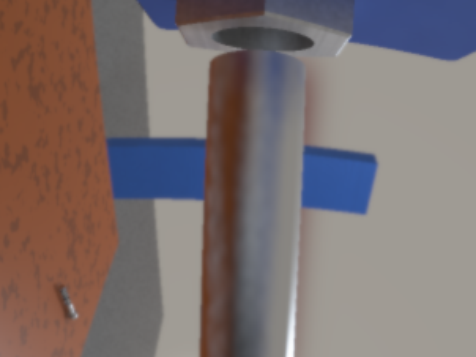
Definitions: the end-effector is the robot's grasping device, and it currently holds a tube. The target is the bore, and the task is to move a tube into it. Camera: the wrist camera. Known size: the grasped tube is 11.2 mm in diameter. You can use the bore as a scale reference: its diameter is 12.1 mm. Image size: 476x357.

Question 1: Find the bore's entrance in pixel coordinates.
(262, 40)

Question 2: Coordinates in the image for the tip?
(257, 66)

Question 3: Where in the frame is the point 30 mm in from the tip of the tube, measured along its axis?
(247, 311)

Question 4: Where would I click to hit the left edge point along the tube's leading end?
(209, 65)

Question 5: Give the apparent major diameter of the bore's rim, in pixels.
103 px

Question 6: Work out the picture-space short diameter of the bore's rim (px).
24 px

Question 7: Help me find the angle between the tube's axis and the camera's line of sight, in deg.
70°

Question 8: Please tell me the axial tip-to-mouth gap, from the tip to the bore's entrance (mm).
4 mm

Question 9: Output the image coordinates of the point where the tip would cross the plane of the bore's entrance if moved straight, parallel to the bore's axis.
(259, 38)

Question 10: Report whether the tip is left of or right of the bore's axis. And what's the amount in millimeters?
0 mm

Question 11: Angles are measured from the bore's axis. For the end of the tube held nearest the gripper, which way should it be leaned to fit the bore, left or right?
left

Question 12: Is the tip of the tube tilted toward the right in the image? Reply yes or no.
no

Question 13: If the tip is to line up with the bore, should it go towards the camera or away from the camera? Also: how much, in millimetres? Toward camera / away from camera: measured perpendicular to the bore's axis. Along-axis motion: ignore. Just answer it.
Away, 1 mm

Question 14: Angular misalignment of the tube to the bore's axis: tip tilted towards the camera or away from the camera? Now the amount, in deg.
Away, 9°

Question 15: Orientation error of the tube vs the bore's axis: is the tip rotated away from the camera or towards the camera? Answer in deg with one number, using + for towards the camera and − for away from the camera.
-9

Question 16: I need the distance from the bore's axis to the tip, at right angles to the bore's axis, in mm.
1 mm
